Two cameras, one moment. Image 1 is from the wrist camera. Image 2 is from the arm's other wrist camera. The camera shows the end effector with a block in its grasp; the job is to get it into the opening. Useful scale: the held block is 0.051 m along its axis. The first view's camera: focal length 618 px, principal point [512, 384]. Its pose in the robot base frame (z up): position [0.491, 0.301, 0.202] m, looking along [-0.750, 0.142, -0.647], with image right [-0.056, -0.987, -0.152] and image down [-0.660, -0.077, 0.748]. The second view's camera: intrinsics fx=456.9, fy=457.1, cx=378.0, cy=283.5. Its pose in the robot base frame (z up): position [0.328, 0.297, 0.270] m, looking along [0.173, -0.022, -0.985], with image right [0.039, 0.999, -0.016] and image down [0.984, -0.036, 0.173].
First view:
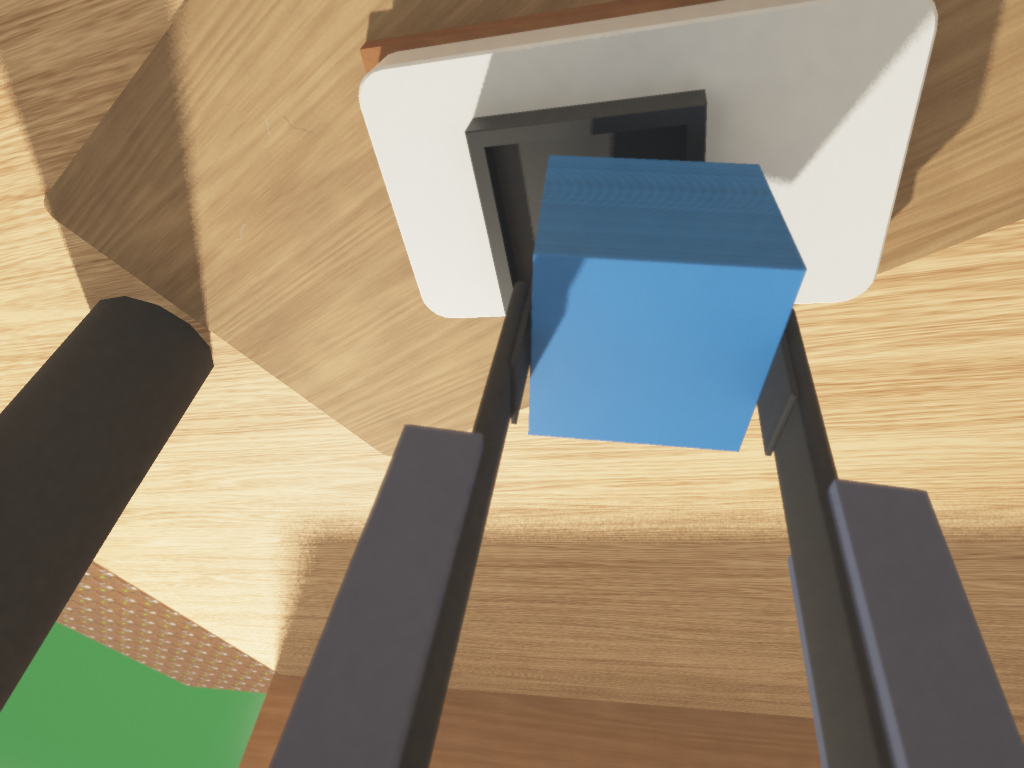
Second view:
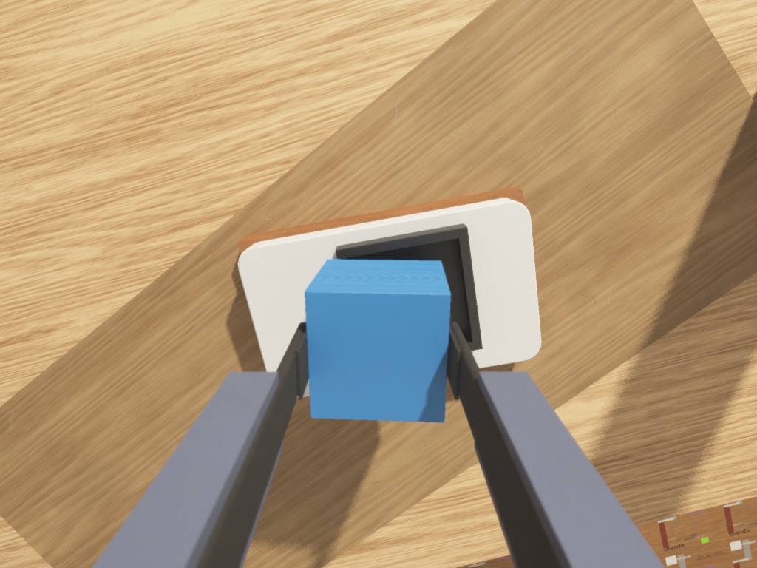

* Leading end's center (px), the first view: [638, 250]
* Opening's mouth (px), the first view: [590, 228]
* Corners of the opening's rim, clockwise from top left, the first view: [483, 147], [687, 124], [685, 300], [516, 308]
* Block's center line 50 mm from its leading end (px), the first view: [647, 363]
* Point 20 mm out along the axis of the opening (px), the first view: [585, 262]
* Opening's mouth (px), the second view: [411, 301]
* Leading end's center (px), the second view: [383, 313]
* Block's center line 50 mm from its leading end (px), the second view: [377, 359]
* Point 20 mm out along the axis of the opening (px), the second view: [414, 314]
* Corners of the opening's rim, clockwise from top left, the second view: [346, 257], [459, 238], [472, 342], [367, 359]
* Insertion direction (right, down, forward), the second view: [0.00, -0.28, 0.96]
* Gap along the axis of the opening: 14 mm
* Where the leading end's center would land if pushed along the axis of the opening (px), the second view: [383, 304]
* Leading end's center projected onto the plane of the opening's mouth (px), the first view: [639, 227]
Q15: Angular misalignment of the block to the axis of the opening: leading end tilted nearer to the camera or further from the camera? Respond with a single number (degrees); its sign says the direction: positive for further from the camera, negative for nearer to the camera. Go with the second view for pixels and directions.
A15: -0.1
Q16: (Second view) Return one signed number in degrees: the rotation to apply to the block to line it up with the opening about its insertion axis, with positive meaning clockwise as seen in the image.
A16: -10.2
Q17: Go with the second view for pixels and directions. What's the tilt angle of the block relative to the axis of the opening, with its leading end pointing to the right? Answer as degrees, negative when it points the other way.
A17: 3.8
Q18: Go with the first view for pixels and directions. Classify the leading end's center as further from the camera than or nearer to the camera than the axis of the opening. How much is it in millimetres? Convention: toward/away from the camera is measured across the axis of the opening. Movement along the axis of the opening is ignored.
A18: Nearer, 1 mm
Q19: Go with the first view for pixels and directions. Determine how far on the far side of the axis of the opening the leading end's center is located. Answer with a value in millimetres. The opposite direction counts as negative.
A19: -1
